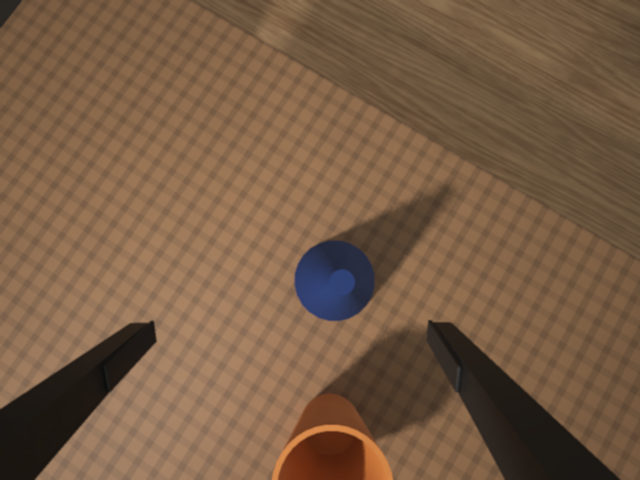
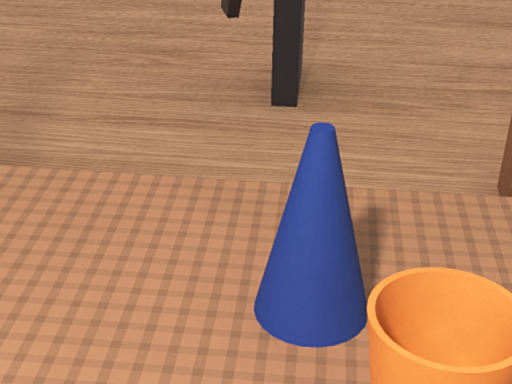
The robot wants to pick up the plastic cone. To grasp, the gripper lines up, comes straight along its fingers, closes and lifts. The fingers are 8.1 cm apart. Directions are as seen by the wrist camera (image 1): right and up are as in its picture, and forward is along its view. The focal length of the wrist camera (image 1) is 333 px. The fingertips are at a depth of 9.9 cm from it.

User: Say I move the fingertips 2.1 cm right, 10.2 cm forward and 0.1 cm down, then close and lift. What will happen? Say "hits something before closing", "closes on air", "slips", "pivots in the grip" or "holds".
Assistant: holds
